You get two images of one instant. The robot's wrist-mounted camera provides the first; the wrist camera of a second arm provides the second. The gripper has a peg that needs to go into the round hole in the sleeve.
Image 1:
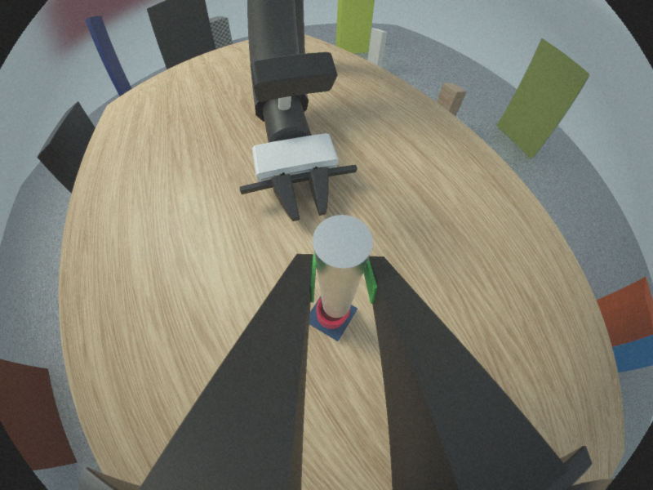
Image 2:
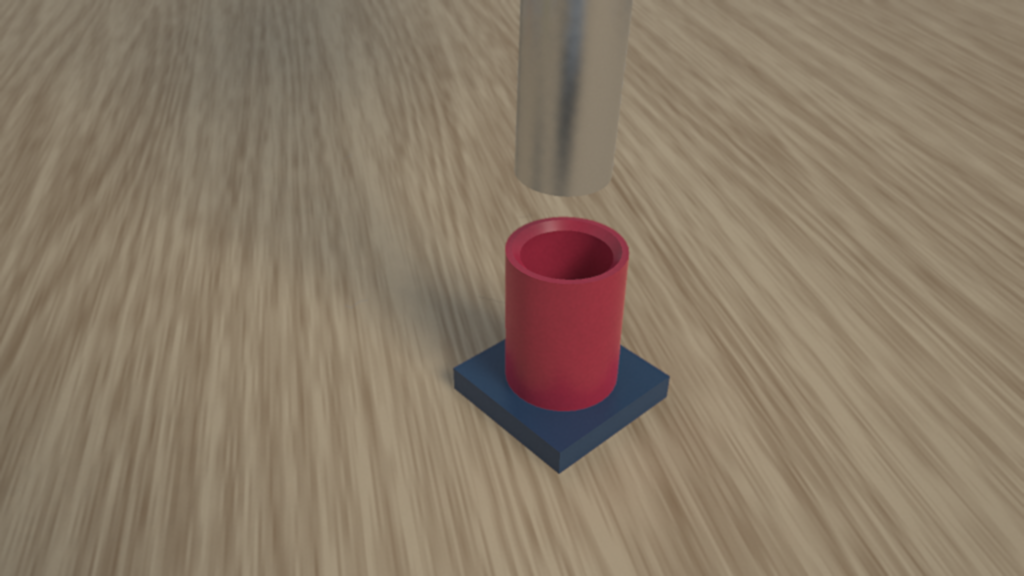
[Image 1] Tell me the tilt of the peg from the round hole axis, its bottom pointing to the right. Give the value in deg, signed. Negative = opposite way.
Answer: 2

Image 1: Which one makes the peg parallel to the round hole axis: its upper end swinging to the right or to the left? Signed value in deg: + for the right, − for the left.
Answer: 2

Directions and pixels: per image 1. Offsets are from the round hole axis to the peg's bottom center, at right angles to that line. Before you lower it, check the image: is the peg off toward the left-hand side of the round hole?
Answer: No

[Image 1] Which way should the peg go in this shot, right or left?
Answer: It should go left.

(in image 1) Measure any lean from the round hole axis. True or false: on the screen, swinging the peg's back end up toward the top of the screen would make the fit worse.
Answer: True

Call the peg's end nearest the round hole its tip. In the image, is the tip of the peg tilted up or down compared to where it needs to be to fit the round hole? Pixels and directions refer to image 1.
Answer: down

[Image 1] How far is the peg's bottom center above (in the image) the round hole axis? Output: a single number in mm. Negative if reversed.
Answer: 0.0

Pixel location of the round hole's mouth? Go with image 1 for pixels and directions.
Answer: (333, 308)

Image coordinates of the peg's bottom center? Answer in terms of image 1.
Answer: (336, 304)

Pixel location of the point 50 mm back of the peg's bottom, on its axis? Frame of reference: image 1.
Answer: (339, 279)

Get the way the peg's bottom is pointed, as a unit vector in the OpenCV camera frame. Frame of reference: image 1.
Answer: [0.02, 0.46, 0.89]

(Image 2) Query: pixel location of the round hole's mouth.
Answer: (566, 248)

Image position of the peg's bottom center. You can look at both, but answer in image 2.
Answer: (563, 171)

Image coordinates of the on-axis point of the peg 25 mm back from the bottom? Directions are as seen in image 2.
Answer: (573, 37)

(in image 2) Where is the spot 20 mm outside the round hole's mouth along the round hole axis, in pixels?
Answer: (571, 154)

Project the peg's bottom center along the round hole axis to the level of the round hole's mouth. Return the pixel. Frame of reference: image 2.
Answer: (559, 247)

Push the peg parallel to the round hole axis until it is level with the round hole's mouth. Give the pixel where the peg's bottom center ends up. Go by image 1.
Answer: (335, 308)

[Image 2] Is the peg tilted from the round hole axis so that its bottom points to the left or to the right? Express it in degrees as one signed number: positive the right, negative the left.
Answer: -2

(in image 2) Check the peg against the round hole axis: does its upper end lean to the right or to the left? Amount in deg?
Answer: right, 2°
